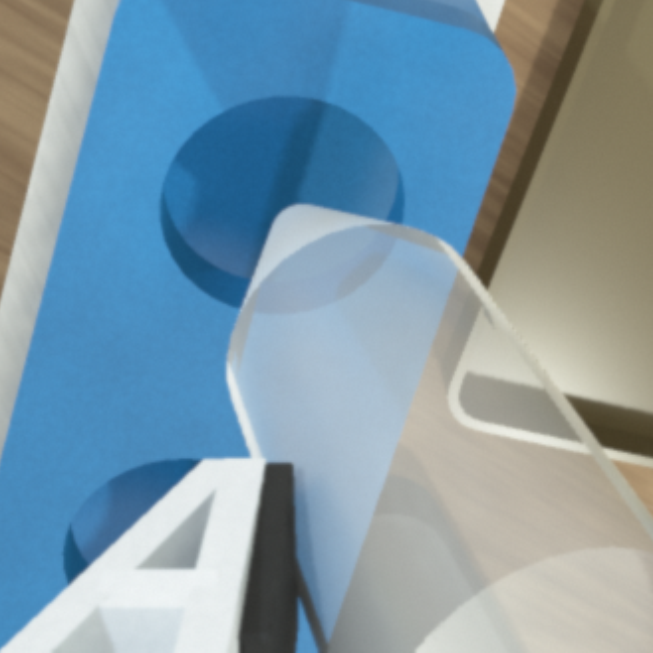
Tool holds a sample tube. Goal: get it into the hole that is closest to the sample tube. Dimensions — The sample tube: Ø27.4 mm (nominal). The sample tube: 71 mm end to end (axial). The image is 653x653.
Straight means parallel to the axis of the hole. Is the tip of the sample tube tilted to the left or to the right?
The tip is tilted to the left.
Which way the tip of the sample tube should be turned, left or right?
It should be turned to the right.
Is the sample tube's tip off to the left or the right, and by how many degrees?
The left, 12°
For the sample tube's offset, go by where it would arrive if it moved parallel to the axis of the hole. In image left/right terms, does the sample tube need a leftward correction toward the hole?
Yes
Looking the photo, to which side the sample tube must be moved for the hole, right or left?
Left
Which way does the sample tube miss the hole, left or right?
right
